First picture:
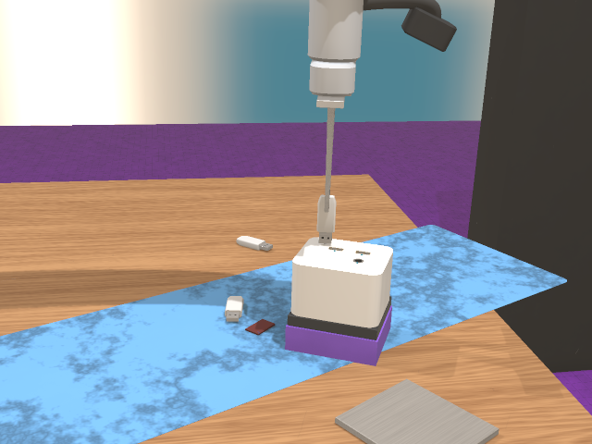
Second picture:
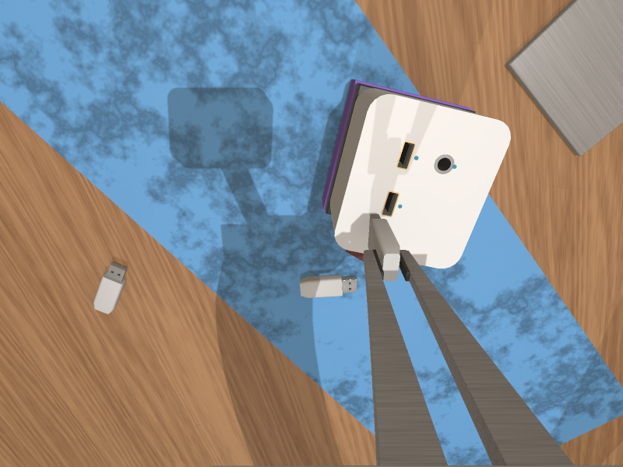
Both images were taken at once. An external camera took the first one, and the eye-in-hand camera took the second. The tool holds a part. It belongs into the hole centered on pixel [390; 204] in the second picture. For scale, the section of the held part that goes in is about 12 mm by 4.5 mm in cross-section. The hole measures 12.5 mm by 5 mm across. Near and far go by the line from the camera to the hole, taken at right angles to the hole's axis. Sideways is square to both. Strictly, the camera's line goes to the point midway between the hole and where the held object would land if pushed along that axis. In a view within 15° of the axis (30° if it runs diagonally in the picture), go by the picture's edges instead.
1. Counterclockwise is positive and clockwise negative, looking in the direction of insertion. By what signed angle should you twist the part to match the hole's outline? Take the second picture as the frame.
-12.4°
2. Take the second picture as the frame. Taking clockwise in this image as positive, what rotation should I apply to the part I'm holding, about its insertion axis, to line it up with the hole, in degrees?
+12.4°
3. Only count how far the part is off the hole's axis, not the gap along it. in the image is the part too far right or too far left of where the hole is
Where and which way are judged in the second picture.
too far left
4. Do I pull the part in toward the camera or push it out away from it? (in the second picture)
Pull it in toward the camera, 5.3 mm.
